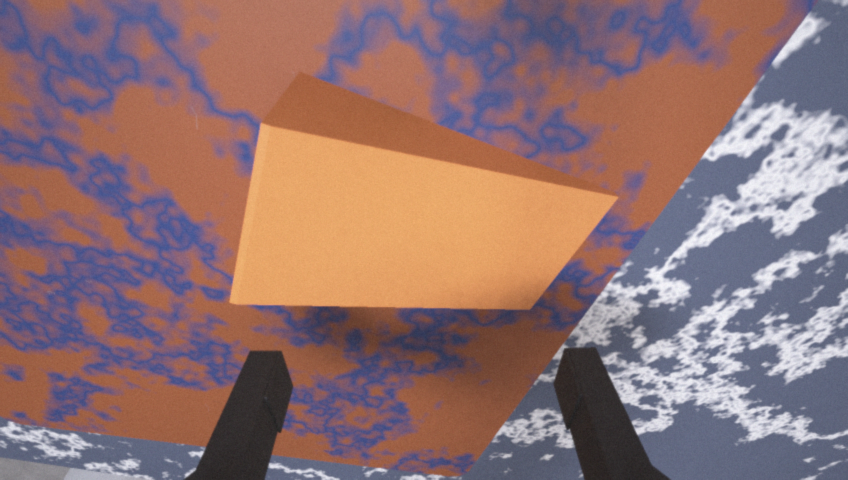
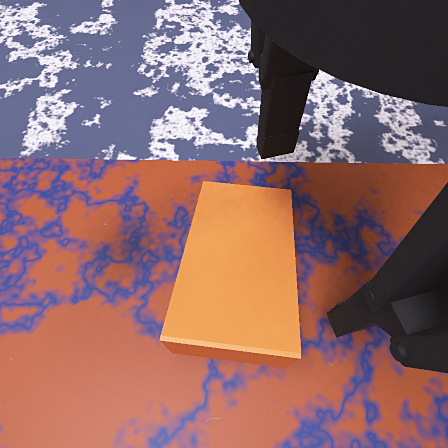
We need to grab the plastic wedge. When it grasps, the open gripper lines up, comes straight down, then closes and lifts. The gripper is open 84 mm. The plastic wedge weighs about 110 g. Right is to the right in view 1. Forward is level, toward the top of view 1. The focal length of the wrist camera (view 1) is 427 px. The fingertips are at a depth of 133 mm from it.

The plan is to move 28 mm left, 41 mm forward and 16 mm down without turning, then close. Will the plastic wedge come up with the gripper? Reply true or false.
false

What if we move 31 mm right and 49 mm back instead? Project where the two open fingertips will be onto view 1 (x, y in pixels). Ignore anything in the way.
(394, 446) and (615, 444)

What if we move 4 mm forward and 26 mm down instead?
(303, 299) and (541, 297)

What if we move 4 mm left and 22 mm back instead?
(287, 408) and (533, 405)

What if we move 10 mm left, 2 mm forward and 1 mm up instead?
(251, 369) and (526, 366)

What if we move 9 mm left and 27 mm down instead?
(282, 304) and (514, 302)

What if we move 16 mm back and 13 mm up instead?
(287, 436) and (559, 433)

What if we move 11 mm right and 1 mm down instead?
(323, 366) and (592, 363)
